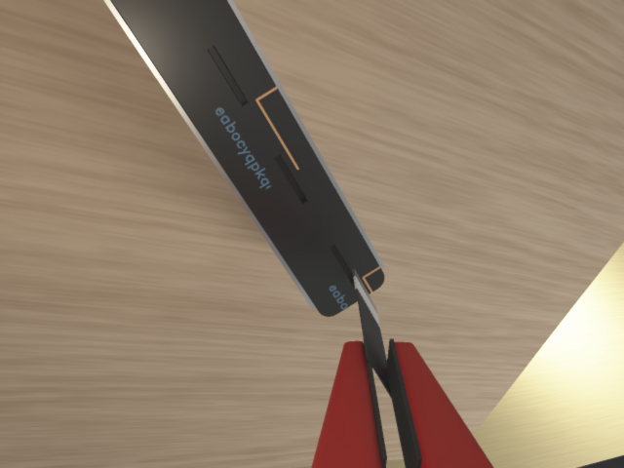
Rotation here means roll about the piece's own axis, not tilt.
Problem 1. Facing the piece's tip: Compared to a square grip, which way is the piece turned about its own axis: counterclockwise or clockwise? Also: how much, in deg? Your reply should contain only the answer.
29° clockwise
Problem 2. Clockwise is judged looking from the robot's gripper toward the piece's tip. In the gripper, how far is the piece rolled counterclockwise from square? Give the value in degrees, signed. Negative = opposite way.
29
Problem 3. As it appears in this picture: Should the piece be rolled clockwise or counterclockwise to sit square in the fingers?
Clockwise
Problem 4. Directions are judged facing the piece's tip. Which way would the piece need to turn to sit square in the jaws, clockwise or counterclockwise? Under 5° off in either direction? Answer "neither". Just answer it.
Counterclockwise
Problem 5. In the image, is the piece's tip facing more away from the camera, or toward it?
Away
